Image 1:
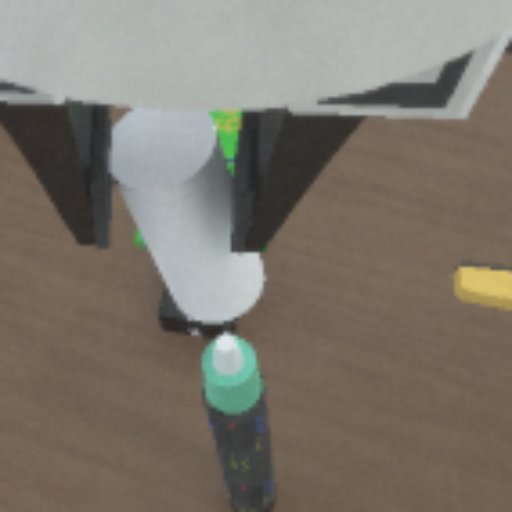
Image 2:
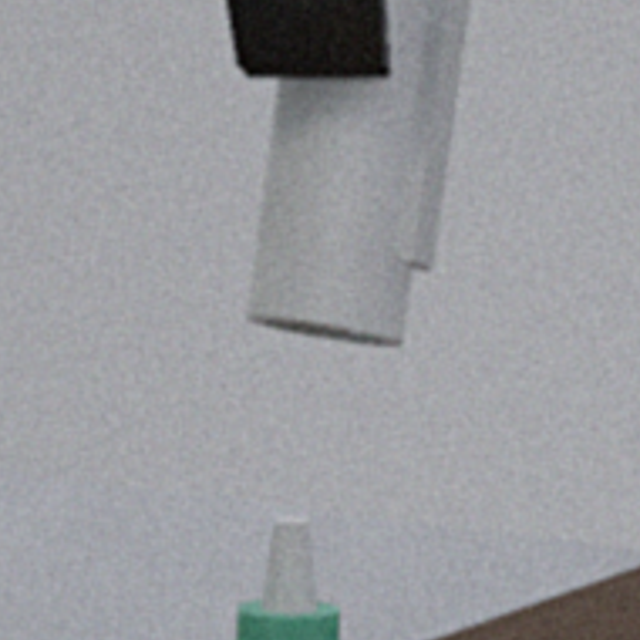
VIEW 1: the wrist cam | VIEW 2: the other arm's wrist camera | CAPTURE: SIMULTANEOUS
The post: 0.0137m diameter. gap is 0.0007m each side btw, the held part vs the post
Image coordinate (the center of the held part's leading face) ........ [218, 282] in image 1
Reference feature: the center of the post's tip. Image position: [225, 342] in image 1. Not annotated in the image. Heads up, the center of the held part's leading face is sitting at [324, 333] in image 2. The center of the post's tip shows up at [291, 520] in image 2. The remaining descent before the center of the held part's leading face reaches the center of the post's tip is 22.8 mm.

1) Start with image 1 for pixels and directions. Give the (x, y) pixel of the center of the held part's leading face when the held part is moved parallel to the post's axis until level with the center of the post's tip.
[226, 328]
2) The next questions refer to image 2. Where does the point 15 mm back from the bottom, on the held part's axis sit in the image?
[341, 207]
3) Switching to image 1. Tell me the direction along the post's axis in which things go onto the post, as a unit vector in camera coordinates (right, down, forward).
[0.13, 0.39, 0.91]
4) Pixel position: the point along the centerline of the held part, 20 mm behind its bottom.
[194, 226]
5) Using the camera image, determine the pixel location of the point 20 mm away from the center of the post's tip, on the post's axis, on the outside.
[218, 303]
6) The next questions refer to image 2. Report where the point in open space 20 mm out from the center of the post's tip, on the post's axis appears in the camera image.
[296, 354]
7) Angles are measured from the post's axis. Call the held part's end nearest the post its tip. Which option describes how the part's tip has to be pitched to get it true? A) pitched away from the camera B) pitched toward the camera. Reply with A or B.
A
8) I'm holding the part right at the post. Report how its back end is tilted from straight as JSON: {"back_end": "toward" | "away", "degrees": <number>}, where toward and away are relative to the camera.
{"back_end": "away", "degrees": 7}
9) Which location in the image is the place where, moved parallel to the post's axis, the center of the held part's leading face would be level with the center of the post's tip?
[318, 522]
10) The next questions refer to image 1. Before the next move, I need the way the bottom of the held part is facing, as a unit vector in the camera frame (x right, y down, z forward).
[0.26, 0.45, 0.85]
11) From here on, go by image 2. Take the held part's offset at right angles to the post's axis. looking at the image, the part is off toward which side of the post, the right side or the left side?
the right side
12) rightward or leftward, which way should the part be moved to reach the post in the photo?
leftward
